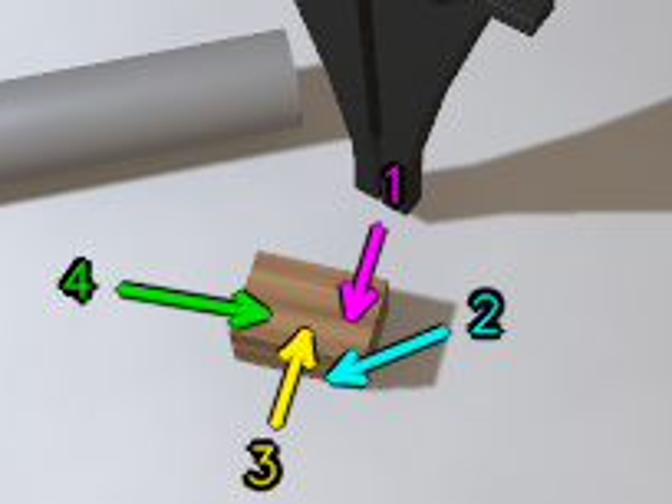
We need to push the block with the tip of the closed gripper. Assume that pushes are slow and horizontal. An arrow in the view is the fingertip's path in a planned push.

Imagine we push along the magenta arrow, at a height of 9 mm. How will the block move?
It slides, and turns clockwise by about 25° (seen from above).
